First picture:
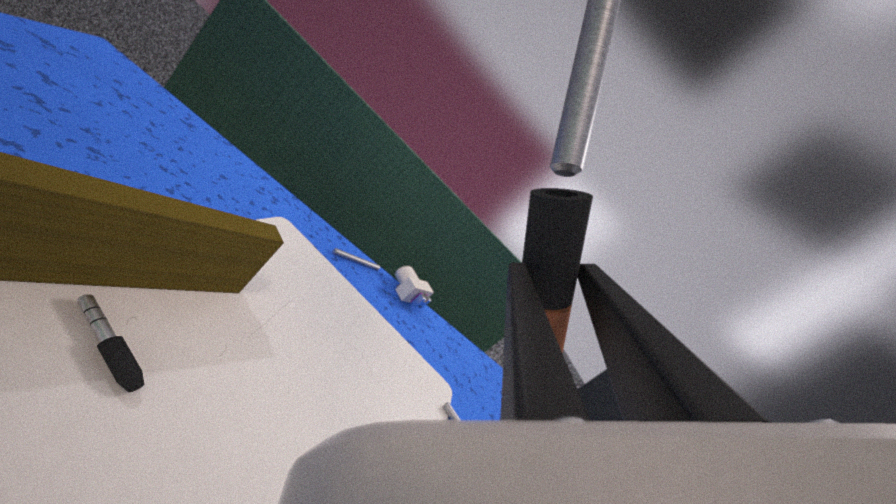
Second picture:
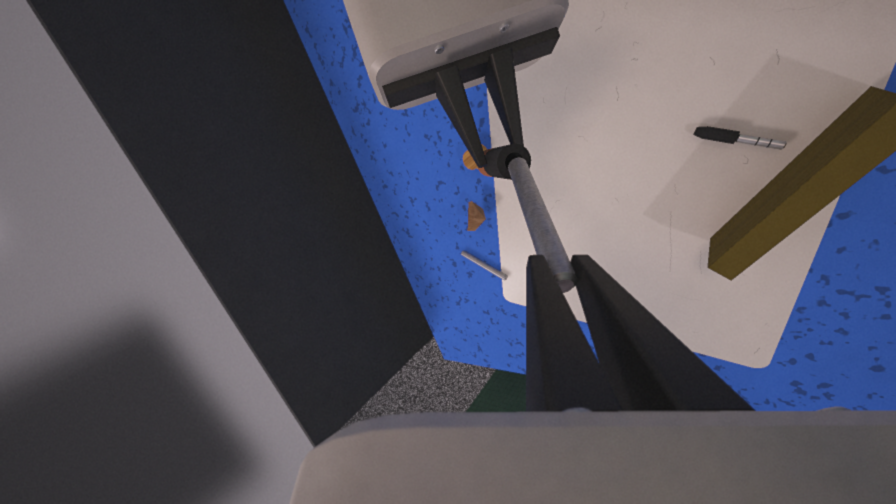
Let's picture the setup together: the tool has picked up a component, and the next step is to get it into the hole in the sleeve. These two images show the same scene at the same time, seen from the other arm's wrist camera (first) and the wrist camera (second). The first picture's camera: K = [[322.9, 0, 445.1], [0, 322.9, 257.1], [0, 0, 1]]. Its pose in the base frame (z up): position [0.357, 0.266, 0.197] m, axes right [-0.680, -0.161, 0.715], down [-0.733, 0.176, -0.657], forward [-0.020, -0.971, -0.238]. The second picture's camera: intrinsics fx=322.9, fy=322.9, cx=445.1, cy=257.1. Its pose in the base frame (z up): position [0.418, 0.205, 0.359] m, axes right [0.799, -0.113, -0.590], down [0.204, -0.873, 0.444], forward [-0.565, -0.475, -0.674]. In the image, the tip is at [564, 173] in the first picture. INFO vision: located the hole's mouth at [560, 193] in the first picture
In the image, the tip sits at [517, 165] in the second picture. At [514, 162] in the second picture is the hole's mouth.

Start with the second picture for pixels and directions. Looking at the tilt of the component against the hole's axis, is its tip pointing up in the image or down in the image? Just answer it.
Up

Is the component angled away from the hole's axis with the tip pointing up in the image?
Yes

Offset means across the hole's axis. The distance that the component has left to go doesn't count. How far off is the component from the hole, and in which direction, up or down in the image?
1.4 mm down

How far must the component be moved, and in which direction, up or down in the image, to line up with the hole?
1.4 mm up

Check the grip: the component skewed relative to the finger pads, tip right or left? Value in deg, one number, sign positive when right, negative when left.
0.0

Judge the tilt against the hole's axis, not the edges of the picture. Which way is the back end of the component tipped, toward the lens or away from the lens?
Toward the lens

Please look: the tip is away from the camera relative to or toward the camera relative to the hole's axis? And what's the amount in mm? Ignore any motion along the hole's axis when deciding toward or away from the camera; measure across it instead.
Toward, 0.2 mm
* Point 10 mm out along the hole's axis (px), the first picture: [566, 157]
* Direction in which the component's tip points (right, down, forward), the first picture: [-0.22, 0.97, -0.01]
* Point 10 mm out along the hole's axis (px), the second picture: [520, 161]
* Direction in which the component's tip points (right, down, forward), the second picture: [0.00, -0.66, 0.75]
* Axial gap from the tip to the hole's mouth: 5.5 mm
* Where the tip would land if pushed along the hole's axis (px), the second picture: [513, 165]
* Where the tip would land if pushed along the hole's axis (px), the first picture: [561, 192]

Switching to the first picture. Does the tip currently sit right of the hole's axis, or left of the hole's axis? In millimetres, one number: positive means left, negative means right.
-0.1

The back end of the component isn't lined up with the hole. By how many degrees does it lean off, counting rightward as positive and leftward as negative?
+3.7°

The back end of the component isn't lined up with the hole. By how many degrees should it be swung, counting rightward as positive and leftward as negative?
-3.7°
